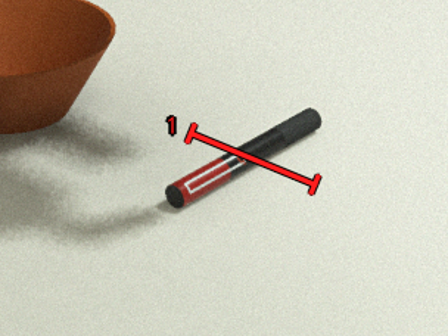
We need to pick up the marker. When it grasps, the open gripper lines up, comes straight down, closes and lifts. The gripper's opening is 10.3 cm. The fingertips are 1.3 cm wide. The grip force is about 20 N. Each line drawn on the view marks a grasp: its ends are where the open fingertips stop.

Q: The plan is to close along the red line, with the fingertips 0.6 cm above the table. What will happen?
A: It's held firmly, and lifts cleanly.
